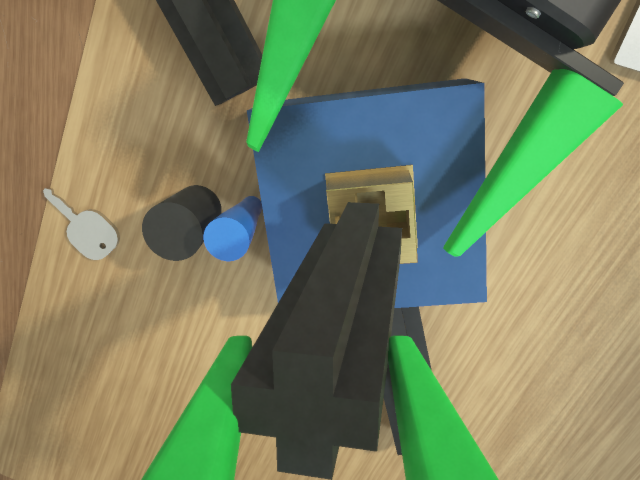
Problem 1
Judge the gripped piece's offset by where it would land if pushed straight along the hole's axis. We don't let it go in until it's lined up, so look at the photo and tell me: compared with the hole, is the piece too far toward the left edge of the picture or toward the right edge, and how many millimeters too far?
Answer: Toward the left edge, 4 mm
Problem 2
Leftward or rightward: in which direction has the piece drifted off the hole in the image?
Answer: Leftward
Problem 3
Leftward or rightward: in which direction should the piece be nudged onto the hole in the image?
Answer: Rightward
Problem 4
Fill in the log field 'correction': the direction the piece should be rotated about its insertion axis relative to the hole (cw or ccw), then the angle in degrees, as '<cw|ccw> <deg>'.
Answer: ccw 7
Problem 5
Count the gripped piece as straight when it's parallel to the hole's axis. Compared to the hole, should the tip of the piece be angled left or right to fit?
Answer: Left.
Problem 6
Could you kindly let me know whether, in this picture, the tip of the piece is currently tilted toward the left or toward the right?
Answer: The tip is tilted toward the right.
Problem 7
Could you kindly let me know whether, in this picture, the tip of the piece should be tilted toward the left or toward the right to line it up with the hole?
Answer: The tip should be tilted toward the left.
